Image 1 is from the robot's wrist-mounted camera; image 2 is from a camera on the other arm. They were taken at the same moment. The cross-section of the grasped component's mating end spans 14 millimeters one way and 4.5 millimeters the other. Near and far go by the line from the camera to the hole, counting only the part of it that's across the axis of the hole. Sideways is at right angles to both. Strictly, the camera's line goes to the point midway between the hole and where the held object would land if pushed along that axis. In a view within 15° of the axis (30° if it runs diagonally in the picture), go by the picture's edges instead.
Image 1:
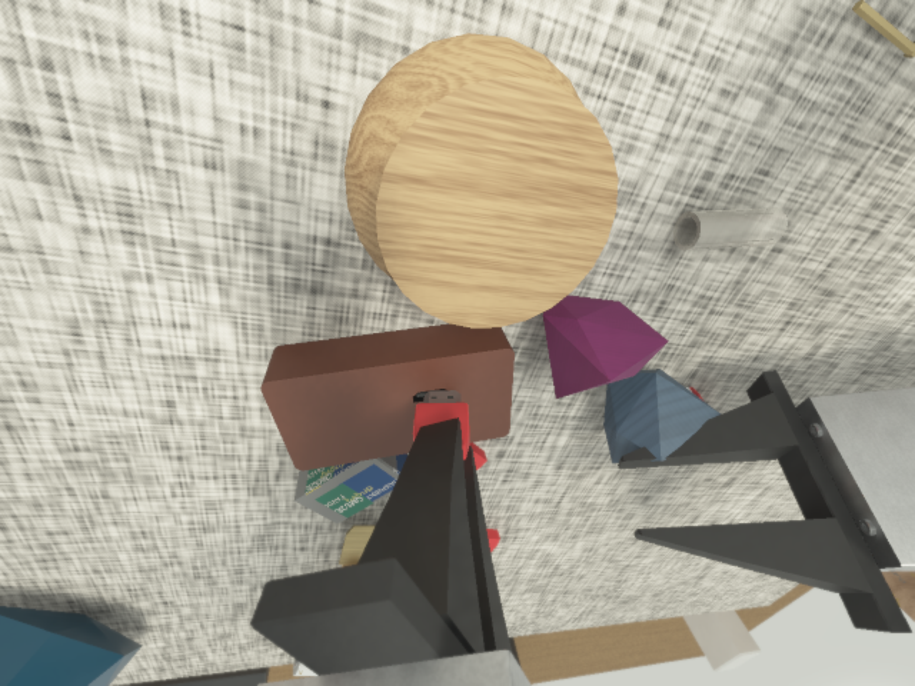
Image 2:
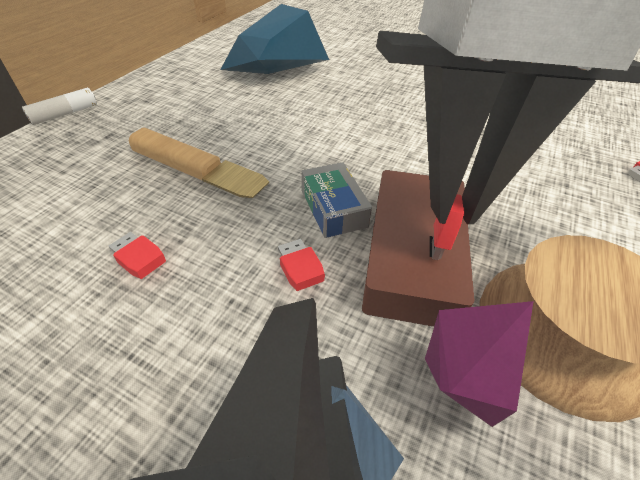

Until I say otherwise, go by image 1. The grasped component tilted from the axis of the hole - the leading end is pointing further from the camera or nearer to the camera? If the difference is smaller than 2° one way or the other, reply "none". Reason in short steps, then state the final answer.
Leading end at (442, 394)
10 mm back along its center line: (442, 412)
If it were straight, that would be at (446, 413)
The difference has a component of 1.4 px nearer to the camera
At about 1.93 px/mm, that's 1.4 / 1.93 = 0.7 mm
Its back end leans asin(0.7 / 10) = 4° that way, so its leading end points further from the camera
Final answer: Further
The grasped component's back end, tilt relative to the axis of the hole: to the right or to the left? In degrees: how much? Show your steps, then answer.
Leading end at (442, 394)
10 mm back along its center line: (442, 412)
If it were straight, that would be at (446, 413)
The difference has a component of 4.3 px to the left
At about 2.74 px/mm, that's 4.3 / 2.74 = 1.6 mm
Its back end leans asin(1.6 / 10) = 9° that way, so its leading end points to the right
Final answer: Left, 9°
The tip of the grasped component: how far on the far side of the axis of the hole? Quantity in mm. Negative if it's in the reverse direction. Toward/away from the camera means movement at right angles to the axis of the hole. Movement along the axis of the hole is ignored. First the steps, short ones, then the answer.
Image 1: leading end at (442, 394), hole at (431, 395)
Image 2: leading end at (436, 251), hole at (434, 246)
Let g be the gap along the axis, d the offset away from image 1's camera, and s the offset to the right in image 1
s ≈ 4.3 mm
In image 1 it looks 0.7 mm out along the axis: 0.68 g + 0.73 d - 0.01 s = 0.7
In image 2 it looks -2.0 mm out along the axis: 0.7 g - 0.22 d - 0.67 s = -2.0
Solving: g = 1.2 mm, d = -0.1 mm
Final answer: -0.1
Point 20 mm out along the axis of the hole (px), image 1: (438, 434)
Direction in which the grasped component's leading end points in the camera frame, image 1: [-0.01, -0.53, 0.85]
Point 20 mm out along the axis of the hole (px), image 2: (444, 218)
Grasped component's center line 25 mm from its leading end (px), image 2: (452, 210)
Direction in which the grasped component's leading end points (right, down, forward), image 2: [-0.11, 0.78, 0.62]
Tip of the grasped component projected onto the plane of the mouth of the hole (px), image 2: (435, 253)
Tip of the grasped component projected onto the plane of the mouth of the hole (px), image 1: (442, 392)
